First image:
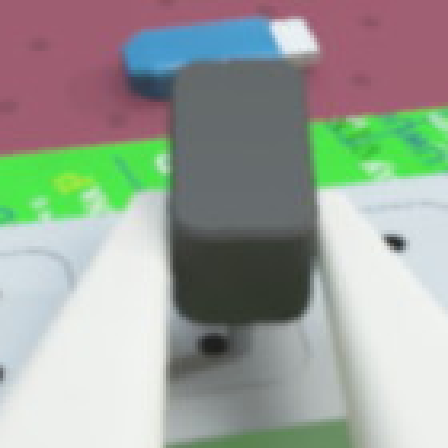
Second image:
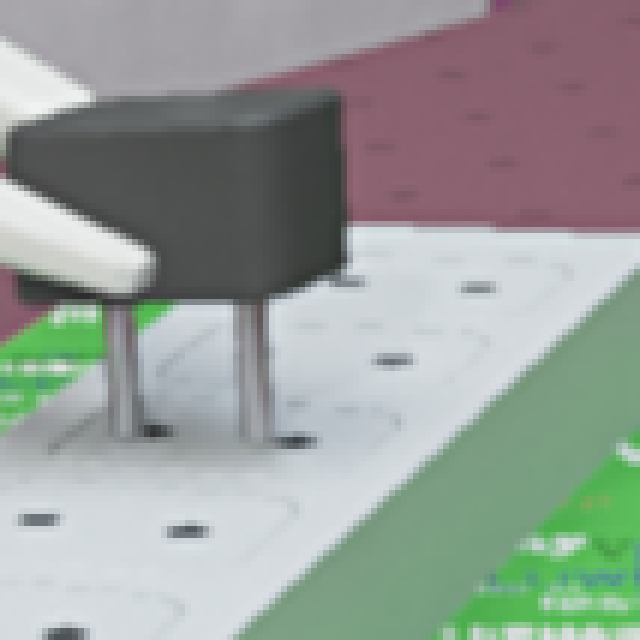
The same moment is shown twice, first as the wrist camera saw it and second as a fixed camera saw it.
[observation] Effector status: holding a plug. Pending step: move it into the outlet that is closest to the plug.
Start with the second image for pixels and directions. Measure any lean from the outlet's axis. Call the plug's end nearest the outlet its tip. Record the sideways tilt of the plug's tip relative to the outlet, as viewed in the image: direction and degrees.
Right, 5°
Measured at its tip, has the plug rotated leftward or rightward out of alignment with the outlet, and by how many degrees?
Rightward, 5°
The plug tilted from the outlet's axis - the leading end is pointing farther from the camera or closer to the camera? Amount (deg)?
closer, 4°
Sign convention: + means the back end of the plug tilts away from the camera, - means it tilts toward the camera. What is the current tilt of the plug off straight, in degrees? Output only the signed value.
+4
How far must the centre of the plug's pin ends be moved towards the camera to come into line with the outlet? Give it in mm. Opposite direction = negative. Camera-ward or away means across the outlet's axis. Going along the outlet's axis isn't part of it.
-5.0
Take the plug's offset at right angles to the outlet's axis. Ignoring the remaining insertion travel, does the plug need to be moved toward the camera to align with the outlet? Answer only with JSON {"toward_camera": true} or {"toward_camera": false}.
{"toward_camera": false}
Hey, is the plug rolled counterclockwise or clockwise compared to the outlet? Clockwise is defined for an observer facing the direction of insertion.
clockwise
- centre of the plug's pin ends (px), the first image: (238, 303)
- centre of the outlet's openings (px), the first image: (203, 305)
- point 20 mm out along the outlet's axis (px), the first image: (203, 221)
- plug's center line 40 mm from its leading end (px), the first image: (240, 141)
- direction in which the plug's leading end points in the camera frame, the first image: [0.02, 0.73, 0.69]
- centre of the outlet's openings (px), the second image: (224, 436)
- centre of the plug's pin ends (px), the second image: (192, 438)
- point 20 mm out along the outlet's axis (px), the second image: (226, 279)
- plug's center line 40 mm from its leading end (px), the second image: (169, 114)
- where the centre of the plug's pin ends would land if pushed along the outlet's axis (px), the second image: (192, 448)
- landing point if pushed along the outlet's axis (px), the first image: (238, 308)
